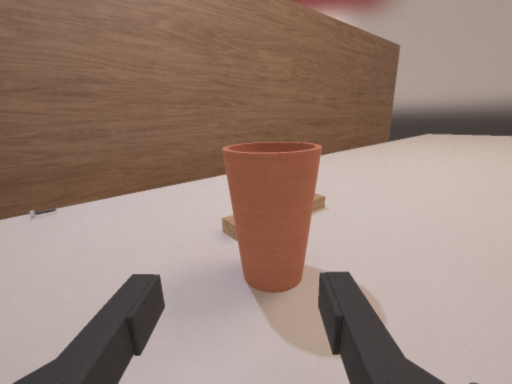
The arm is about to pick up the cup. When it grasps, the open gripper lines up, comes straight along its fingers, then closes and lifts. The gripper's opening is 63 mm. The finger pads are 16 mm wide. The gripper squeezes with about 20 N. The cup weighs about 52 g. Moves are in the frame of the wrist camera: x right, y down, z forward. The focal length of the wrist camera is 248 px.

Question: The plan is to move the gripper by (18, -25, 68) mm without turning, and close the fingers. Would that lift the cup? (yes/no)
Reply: yes
